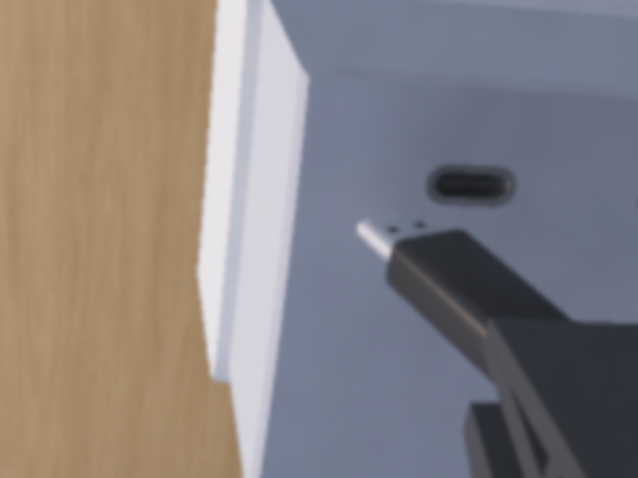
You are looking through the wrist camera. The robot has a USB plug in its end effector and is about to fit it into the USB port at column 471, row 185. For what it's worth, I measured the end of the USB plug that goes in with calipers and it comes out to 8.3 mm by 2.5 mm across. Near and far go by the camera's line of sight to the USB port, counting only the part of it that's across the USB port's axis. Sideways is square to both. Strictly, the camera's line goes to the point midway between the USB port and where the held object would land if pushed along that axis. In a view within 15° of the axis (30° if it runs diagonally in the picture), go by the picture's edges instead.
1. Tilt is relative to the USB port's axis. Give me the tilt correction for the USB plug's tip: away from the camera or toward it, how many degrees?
Away from the camera, 17°

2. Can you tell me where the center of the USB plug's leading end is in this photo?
(387, 223)

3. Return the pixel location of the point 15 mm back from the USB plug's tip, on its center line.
(469, 294)

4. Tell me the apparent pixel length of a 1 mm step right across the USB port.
8.8

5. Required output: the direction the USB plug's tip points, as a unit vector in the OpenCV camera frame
[-0.32, -0.49, 0.81]

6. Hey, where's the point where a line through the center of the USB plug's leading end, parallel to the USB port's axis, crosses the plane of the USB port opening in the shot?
(381, 210)

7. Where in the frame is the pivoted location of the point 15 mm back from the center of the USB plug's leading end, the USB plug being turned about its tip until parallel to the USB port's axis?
(417, 289)
